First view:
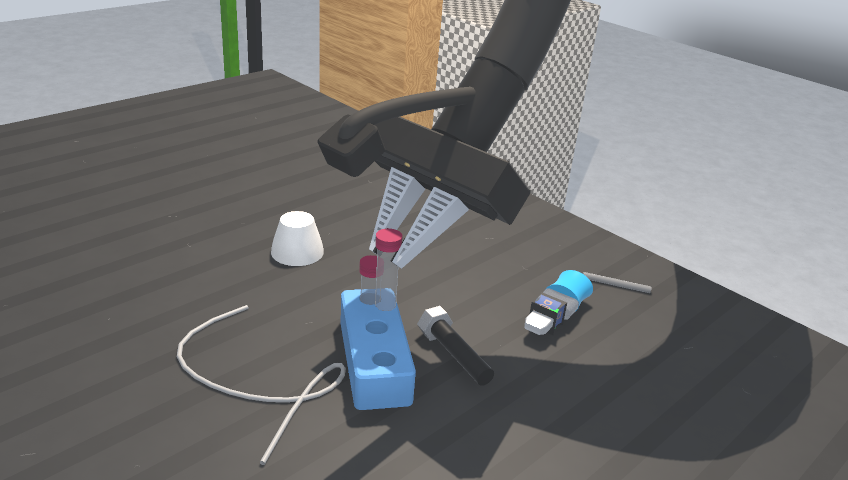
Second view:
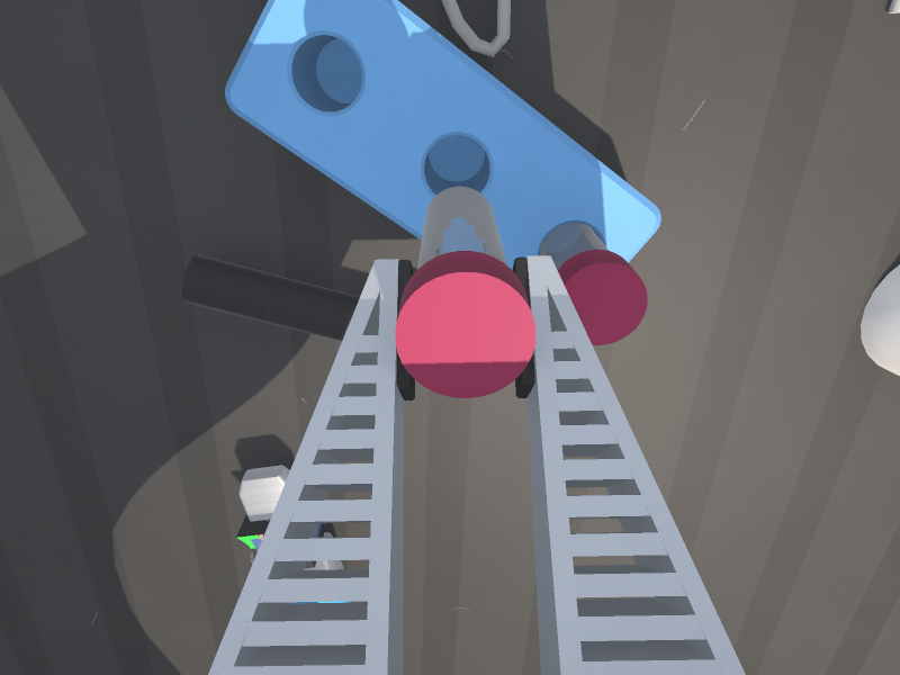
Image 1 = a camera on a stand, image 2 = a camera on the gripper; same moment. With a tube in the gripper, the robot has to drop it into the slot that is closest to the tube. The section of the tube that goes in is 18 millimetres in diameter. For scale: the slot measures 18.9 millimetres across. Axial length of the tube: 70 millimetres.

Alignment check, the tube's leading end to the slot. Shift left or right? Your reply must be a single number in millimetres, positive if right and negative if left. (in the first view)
-6.4
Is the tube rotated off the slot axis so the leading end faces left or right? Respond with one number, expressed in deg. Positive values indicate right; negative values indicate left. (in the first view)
0.2
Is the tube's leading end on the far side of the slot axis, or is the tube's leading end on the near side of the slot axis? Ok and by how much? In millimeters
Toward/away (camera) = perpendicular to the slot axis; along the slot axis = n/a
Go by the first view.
7.4 mm to the far side
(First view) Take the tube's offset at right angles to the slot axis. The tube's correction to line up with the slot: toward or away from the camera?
Toward
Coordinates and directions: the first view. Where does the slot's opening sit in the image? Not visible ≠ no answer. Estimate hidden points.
(376, 326)
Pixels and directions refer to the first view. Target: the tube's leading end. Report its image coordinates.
(385, 305)
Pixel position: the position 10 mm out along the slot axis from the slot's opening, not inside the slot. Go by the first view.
(377, 317)
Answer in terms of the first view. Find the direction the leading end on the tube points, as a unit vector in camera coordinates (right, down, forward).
[-0.07, 0.86, 0.51]
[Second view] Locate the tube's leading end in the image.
(459, 220)
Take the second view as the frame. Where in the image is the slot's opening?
(457, 170)
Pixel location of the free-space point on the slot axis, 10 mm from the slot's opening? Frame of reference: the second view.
(457, 177)
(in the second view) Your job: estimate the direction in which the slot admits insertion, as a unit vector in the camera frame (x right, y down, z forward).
[0.01, -0.43, 0.90]
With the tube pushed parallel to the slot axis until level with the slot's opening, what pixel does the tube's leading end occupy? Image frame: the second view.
(459, 204)
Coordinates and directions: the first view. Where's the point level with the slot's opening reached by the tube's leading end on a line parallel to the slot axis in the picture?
(384, 321)
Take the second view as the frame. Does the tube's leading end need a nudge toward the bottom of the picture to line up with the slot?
no
